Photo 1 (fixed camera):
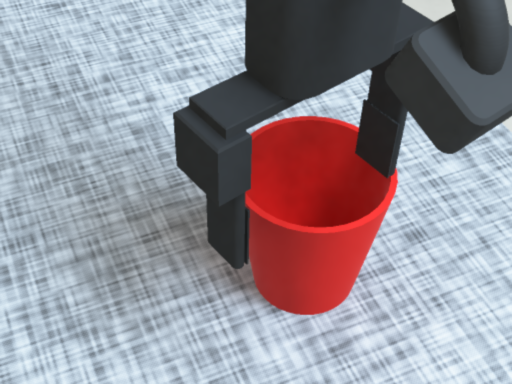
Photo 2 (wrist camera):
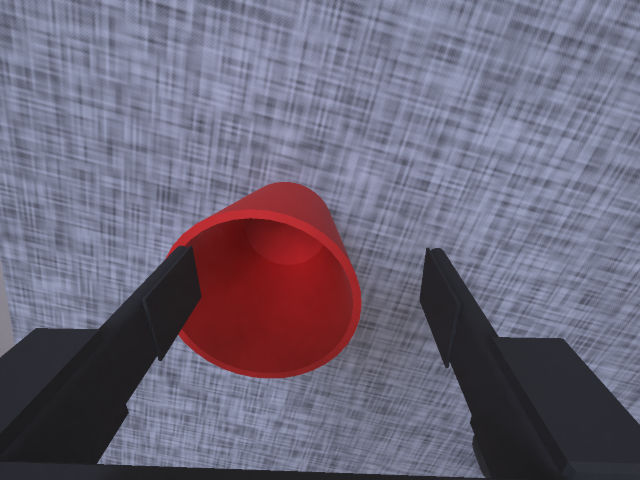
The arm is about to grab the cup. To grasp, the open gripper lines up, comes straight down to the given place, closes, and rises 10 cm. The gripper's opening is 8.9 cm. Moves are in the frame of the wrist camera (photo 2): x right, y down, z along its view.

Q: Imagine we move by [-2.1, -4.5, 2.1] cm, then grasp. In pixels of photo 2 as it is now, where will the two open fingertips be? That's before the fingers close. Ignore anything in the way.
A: [168, 170] and [362, 170]

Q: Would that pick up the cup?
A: No

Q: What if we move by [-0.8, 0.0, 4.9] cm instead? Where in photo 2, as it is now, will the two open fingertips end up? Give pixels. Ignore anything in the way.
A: [215, 263] and [379, 265]

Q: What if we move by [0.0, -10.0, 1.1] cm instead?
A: [206, 38] and [414, 34]

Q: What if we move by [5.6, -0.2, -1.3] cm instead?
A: [339, 269] and [592, 272]

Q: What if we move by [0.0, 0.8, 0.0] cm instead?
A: [197, 292] and [422, 296]

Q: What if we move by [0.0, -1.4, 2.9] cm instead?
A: [219, 236] and [403, 237]

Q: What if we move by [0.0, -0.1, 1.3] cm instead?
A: [208, 267] and [413, 269]
